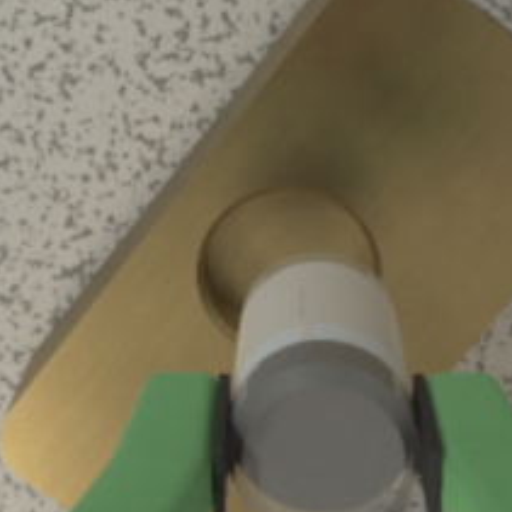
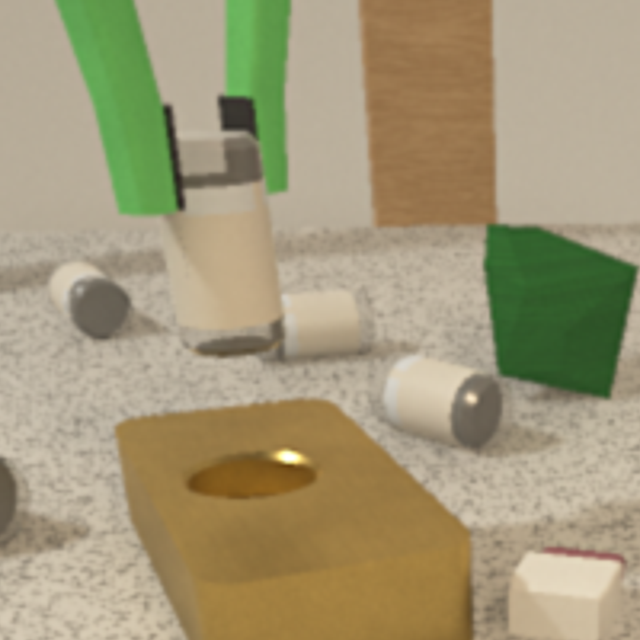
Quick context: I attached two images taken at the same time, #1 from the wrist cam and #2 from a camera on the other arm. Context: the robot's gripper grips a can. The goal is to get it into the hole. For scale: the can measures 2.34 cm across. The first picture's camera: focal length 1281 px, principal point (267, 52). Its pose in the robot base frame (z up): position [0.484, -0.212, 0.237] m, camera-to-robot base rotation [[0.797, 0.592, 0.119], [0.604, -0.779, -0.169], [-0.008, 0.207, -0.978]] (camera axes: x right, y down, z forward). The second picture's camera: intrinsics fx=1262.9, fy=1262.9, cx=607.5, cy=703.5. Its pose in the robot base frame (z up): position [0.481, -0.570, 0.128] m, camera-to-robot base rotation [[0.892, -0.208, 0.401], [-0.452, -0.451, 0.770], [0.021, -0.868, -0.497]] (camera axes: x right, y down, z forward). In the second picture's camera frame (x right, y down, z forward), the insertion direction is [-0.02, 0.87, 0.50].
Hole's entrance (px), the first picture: (288, 274)
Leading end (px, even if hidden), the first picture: (318, 320)
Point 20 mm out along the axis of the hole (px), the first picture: (290, 321)
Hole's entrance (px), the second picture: (252, 474)
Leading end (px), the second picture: (235, 346)
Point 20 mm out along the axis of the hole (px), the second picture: (241, 390)
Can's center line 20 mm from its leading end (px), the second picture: (221, 255)
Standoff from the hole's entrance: 28.5 mm
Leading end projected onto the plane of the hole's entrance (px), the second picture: (250, 466)
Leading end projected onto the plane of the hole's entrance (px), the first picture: (312, 253)

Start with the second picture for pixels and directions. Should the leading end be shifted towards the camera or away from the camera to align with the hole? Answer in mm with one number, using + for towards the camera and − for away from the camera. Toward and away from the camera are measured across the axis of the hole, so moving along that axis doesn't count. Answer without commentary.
5.7

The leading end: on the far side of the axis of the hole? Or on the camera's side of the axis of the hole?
Far side

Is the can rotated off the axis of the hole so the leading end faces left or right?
Right

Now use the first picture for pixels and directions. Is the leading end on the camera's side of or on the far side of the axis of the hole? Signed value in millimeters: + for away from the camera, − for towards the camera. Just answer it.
-3.7
